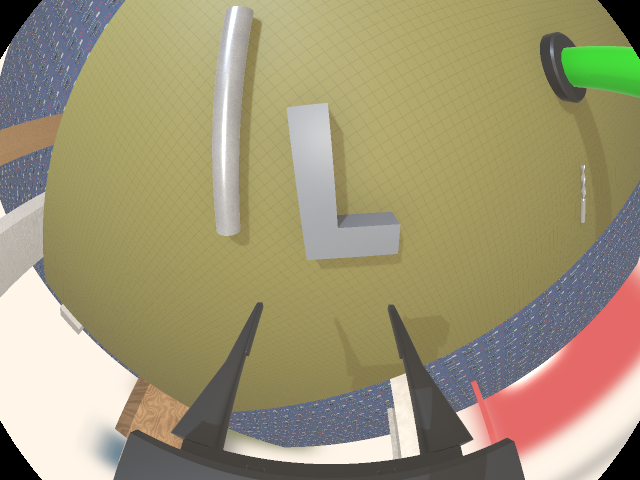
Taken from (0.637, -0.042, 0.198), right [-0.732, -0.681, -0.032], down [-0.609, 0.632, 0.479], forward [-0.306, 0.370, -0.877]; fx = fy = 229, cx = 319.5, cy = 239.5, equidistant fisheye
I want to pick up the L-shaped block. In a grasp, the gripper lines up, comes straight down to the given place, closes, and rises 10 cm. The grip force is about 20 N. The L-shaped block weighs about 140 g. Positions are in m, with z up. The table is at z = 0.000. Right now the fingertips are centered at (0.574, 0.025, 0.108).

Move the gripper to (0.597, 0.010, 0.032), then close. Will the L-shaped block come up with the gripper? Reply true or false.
false

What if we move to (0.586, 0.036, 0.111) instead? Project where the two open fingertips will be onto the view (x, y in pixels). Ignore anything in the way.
(236, 306) and (361, 312)

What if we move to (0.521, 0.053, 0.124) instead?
(301, 378) and (401, 375)

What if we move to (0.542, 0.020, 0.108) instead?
(311, 327) and (422, 324)

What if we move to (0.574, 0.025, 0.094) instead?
(268, 288) and (383, 290)

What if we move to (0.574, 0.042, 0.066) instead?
(263, 276) and (358, 278)

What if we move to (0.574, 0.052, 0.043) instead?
(263, 266) and (346, 268)

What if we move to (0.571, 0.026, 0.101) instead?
(269, 300) and (387, 302)

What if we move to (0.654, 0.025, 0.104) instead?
(155, 215) and (276, 212)
